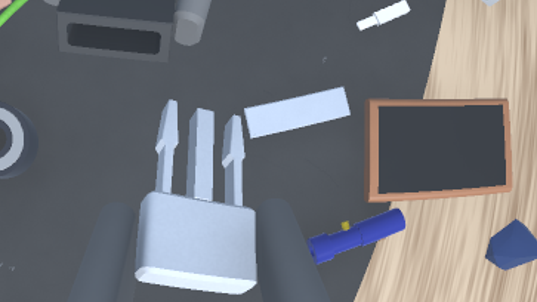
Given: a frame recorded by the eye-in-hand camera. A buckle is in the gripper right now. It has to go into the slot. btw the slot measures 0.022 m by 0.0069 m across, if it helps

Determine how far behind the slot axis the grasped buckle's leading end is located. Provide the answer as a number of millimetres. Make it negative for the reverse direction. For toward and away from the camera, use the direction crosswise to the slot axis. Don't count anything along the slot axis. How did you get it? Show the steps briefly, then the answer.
Tip at (201, 114), slot at (113, 39)
Gap along the axis ≈ 4.0 mm
Pushed straight in, it lands at (201, 103)
Its miss has a component of 55.9 px away from the viewer
Scale that way ≈ 3.05 px/mm
Offset = 55.9 / 3.05 = 18.3 mm
=> +18.3

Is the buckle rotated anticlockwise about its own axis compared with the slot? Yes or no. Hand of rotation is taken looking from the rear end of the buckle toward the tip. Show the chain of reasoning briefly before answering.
Across its tip, its midline runs from (165, 105) to (236, 122)
Matched to the slot, that would run from (163, 111) to (239, 117)
So it's rolled about 14° clockwise
=> No

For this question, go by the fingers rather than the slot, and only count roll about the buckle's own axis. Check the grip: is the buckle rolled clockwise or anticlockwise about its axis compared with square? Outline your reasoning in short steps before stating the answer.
Across its tip, its midline runs from (165, 105) to (236, 122)
Square in the fingers, that would run from (163, 113) to (239, 114)
So it's rolled about 21° clockwise
=> Clockwise

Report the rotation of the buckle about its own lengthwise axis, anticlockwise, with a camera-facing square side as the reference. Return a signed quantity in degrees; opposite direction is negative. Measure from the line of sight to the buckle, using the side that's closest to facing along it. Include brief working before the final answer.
Across its tip, its midline runs from (165, 105) to (236, 122)
Square to the camera, that would run from (163, 113) to (239, 115)
So it's rolled about 20° clockwise
=> -20

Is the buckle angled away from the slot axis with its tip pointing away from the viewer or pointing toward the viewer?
Toward

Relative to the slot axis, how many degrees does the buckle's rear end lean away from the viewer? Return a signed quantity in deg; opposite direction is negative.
+9

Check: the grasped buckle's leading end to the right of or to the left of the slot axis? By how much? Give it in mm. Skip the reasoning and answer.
22.8 mm right

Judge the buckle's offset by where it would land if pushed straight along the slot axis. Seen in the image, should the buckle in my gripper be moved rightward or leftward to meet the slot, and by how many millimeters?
Leftward, 22.8 mm

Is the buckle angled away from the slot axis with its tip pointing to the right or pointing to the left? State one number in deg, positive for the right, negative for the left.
+1

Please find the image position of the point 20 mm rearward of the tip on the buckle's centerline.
(199, 185)

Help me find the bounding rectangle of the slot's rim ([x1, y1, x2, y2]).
[66, 22, 161, 55]

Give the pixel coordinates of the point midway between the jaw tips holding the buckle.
(196, 238)

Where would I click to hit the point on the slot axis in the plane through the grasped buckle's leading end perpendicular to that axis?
(111, 49)
